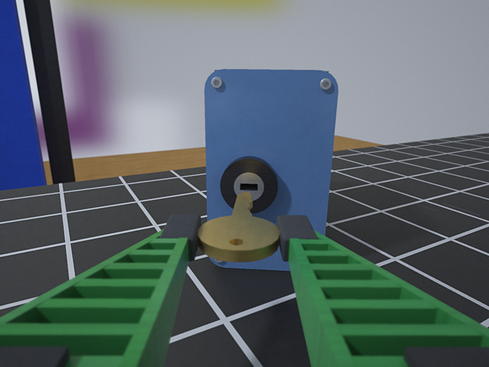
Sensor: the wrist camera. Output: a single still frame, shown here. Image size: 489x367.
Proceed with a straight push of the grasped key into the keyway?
Yes. It's lined up and straight, so guide it straight in.

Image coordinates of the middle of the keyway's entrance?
[248, 187]

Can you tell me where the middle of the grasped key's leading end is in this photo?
[247, 195]

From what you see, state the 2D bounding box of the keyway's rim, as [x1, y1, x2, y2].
[240, 183, 257, 190]

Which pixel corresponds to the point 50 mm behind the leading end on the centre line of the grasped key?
[235, 255]

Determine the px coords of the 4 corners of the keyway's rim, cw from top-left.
[240, 183], [257, 183], [257, 190], [240, 190]

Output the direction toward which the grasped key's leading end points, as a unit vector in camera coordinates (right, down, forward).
[0.07, -0.29, 0.95]

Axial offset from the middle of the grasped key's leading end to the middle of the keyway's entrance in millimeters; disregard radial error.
11 mm

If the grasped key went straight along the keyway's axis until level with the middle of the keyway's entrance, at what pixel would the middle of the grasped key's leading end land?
[248, 186]

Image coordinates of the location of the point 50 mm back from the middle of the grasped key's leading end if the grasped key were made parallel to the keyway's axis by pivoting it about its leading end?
[235, 256]

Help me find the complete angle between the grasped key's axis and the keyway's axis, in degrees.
0.3 degrees
